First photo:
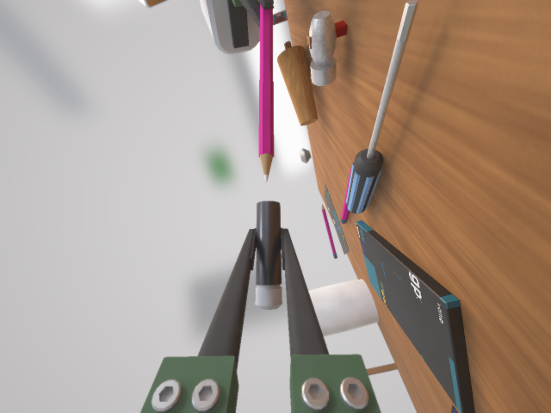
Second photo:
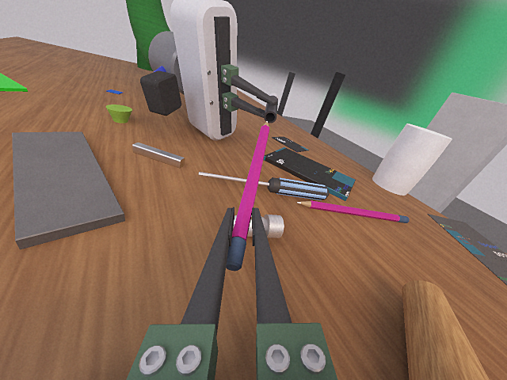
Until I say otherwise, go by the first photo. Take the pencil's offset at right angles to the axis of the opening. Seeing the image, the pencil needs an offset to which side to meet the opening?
The right

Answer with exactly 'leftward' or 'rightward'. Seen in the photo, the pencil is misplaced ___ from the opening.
leftward

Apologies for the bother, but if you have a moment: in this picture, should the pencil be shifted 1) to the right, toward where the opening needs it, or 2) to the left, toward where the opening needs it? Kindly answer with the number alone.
1

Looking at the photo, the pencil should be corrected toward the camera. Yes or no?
No

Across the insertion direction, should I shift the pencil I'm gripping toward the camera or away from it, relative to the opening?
I should shift it away from the camera.

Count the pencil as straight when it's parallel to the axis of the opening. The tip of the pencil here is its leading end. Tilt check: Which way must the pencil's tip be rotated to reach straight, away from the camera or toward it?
The tip must be rotated 2° toward the camera.
